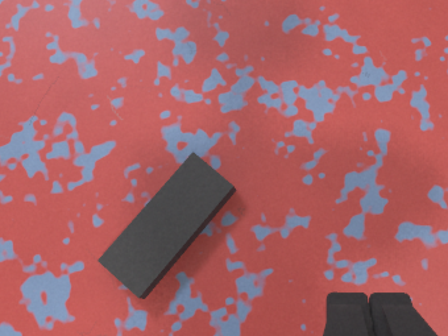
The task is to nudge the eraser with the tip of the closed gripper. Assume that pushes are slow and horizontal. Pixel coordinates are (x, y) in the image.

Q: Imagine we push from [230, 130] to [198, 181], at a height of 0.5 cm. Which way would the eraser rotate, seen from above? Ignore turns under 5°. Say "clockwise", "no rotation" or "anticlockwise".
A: no rotation
